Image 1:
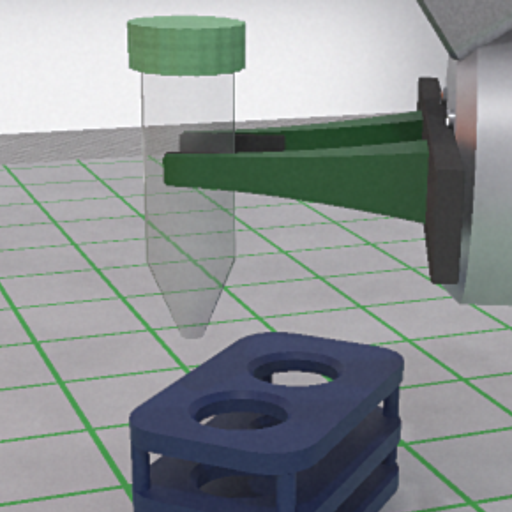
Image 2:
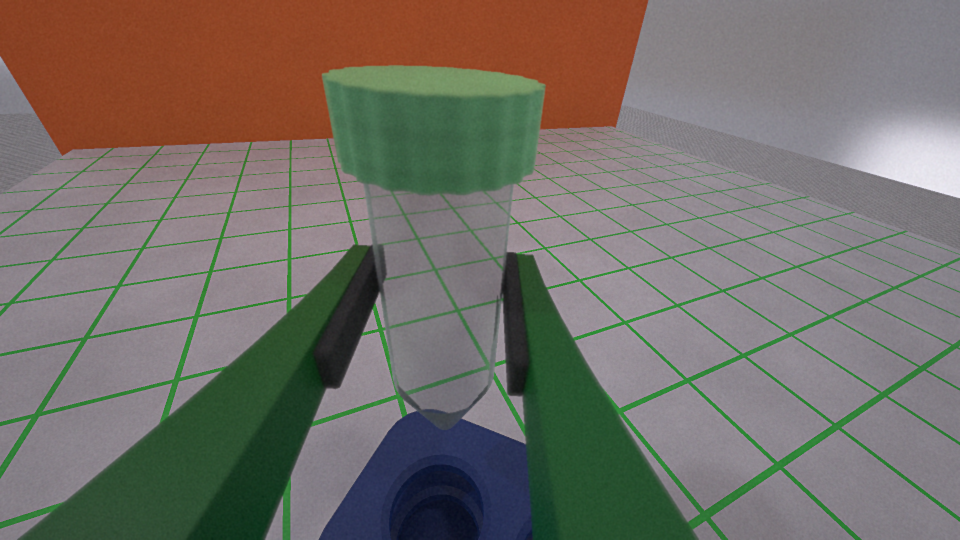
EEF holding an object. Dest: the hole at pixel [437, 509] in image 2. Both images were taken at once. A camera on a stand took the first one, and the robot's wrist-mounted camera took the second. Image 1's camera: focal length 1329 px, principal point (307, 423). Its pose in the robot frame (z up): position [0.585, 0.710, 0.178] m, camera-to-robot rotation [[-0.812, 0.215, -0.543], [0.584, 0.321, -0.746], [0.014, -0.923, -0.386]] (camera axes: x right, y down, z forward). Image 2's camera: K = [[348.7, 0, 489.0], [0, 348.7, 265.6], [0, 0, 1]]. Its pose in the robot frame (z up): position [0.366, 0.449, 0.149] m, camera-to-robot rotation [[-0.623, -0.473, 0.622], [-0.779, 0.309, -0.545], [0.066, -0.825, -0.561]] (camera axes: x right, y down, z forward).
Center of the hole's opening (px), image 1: (241, 409)
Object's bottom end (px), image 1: (192, 335)
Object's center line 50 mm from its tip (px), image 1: (188, 148)
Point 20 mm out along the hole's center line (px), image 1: (241, 339)
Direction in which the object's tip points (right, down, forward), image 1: [-0.02, 0.92, 0.39]
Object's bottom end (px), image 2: (445, 419)
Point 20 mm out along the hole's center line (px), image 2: (435, 472)
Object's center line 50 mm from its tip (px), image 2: (442, 264)
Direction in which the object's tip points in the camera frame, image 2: [-0.06, 0.82, 0.56]
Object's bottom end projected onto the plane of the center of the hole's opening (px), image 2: (445, 459)
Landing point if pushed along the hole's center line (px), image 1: (193, 406)

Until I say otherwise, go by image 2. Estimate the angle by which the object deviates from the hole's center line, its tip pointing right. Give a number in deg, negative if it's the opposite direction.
0.4

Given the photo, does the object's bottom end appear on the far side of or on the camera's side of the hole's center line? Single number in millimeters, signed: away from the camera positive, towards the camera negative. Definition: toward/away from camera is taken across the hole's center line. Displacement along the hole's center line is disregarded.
13

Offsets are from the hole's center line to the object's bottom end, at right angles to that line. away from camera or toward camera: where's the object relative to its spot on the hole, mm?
away from camera, 13 mm

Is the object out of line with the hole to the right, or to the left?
right

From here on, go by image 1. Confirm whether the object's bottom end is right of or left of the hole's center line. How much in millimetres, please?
Left, 13 mm

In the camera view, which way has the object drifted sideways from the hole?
To the left

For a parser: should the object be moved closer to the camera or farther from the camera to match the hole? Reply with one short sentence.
It should be moved closer to the camera.

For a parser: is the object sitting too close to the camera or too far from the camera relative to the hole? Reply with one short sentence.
It is too far from the camera.
